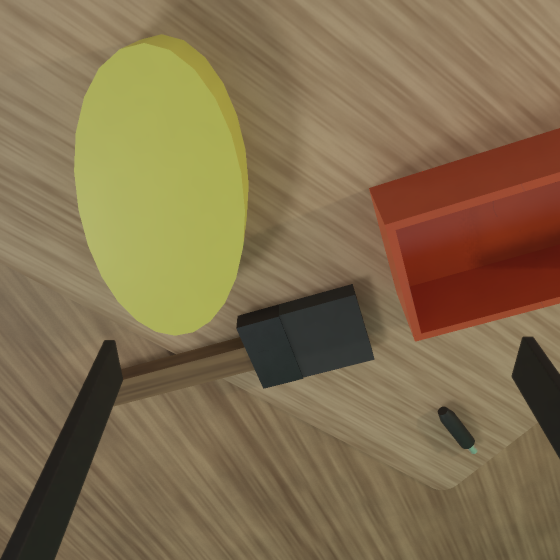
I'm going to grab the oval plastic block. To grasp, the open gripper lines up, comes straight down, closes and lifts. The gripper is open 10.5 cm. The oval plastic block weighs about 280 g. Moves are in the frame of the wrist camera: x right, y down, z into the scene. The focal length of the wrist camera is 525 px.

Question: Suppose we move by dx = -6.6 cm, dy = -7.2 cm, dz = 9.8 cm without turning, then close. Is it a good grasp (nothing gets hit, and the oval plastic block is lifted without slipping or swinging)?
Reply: Yes.

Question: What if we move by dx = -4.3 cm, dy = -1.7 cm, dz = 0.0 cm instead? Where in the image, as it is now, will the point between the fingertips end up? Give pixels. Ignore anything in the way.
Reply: [157, 294]
